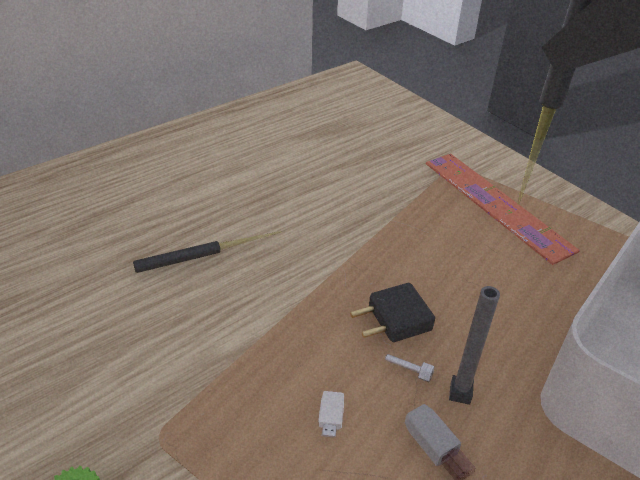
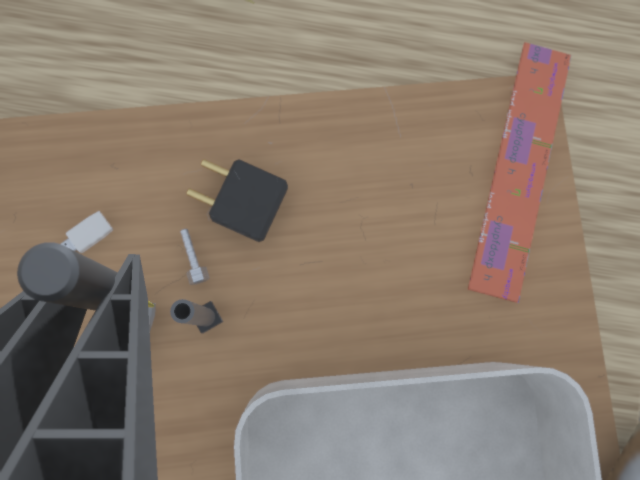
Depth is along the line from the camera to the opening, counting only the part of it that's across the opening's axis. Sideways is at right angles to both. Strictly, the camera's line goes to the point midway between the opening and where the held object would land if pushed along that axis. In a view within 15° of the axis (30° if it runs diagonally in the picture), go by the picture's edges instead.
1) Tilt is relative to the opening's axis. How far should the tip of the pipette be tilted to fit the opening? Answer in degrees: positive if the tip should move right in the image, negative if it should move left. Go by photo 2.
+3°

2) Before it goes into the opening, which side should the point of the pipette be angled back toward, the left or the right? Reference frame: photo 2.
It should be angled back toward the right.
